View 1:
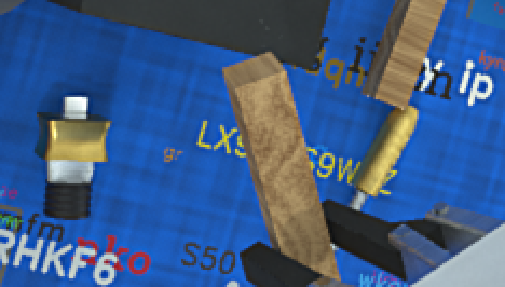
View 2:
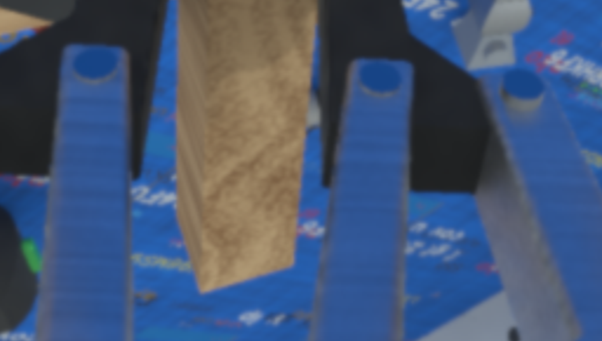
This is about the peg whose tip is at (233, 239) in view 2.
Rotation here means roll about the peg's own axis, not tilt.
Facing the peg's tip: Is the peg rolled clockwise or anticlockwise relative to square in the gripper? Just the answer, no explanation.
Clockwise
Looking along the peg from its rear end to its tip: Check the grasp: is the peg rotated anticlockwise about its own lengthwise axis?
Yes
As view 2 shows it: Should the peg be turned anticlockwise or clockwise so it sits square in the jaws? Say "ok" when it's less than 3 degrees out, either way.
Clockwise
